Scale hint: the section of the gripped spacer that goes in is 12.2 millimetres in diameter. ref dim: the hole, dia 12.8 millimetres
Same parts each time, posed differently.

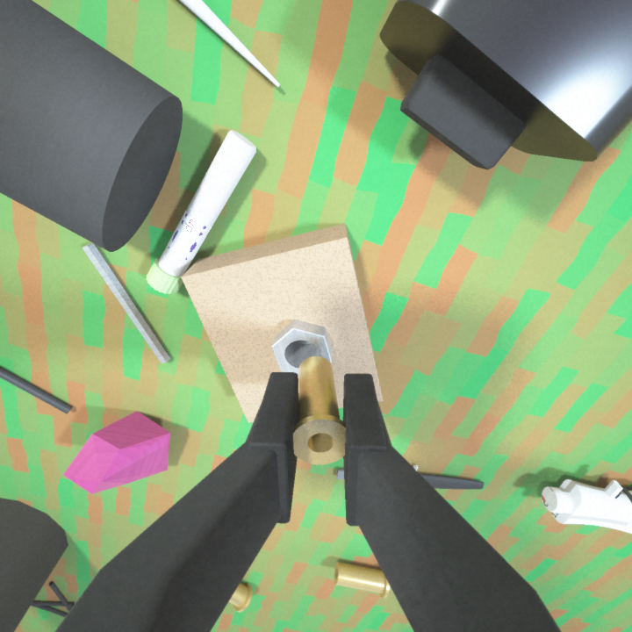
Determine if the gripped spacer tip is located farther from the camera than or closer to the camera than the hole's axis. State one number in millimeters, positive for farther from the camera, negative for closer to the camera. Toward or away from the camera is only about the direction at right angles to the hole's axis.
3

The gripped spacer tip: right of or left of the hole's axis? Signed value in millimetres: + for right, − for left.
6

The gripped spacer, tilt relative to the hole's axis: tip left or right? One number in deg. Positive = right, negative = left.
-4

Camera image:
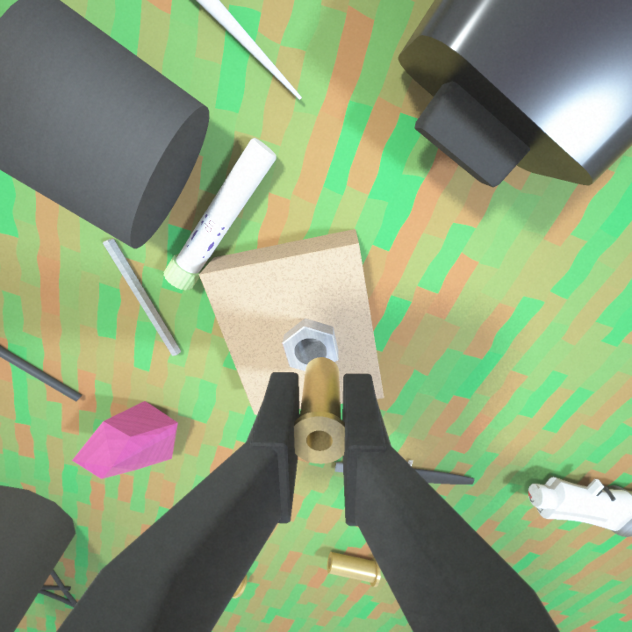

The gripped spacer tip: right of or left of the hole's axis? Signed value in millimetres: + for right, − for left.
5
